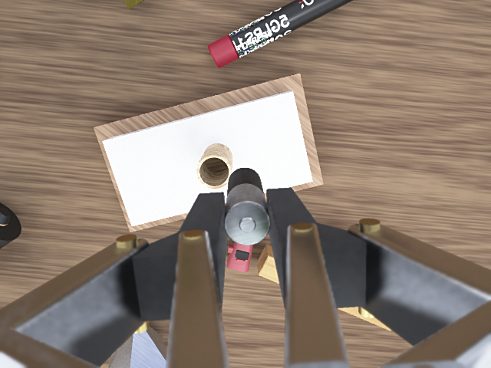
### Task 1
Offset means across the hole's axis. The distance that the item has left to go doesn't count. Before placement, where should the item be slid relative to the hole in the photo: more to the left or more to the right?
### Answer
It should be slid more to the left.
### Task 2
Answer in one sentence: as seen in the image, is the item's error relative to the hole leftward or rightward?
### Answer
Its error is rightward.
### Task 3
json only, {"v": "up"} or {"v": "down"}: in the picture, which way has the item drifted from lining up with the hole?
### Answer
{"v": "up"}
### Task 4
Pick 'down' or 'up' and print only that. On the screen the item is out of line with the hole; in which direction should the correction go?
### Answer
down
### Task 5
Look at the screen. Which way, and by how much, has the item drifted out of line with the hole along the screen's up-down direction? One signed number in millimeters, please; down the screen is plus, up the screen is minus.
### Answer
-1.3 mm
